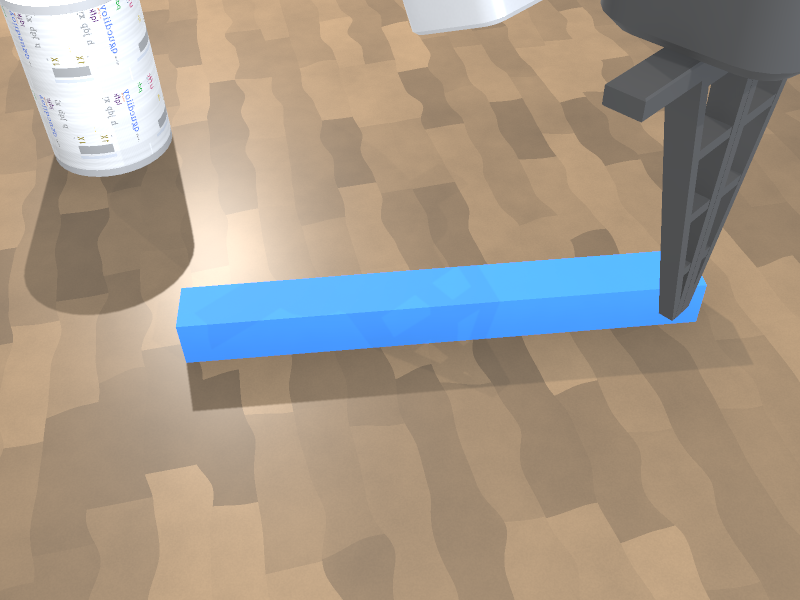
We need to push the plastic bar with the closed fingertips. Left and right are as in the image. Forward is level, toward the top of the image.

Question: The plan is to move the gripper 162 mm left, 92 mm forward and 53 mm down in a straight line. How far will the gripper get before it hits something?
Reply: All the way
